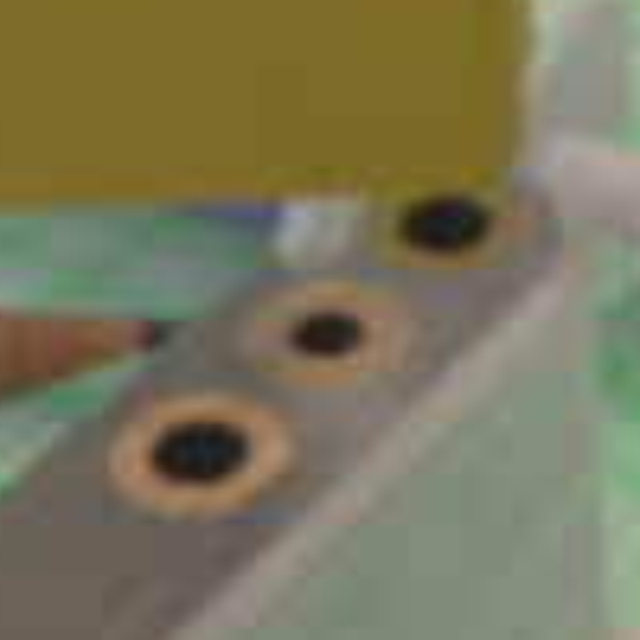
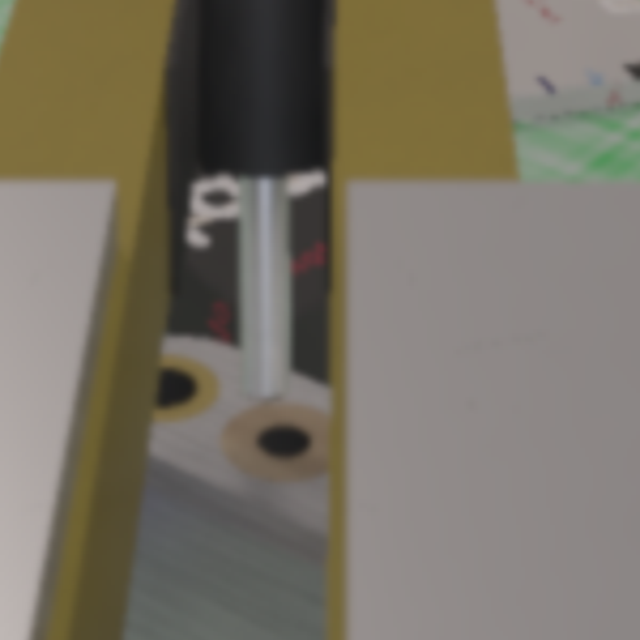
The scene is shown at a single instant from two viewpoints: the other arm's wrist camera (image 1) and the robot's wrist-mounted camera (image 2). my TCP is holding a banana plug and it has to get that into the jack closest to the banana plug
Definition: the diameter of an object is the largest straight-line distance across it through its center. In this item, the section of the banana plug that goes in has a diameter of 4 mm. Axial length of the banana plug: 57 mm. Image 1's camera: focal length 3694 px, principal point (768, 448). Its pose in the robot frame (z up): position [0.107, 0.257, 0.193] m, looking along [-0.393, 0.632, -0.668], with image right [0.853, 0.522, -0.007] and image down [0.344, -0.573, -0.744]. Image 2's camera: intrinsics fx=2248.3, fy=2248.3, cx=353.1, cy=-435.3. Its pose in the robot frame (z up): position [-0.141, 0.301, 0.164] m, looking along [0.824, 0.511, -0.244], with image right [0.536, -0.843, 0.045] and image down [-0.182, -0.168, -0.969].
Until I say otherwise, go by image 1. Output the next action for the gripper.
Swing the banana plug's back end 23.3° left, pivoting on its tip. Move the banana plug 0.8 mm right and 1.8 mm to the near side. Then slide it straight in.
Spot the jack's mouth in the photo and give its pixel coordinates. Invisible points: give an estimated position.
(327, 335)
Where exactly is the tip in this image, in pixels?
(304, 258)
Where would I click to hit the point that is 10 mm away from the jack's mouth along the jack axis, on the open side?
(312, 204)
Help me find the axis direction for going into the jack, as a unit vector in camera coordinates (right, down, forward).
[0.01, 0.74, 0.67]
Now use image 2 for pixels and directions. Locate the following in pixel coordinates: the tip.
(265, 398)
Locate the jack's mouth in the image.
(284, 441)
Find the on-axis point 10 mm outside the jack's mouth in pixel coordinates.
(288, 333)
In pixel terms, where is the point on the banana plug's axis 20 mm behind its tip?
(264, 144)
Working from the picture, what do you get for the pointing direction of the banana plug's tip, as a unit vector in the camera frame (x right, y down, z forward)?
[0.01, 0.99, -0.16]
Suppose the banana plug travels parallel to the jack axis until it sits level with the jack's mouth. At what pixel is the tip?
(263, 448)
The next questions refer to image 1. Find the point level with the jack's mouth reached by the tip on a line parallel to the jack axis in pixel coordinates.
(311, 317)
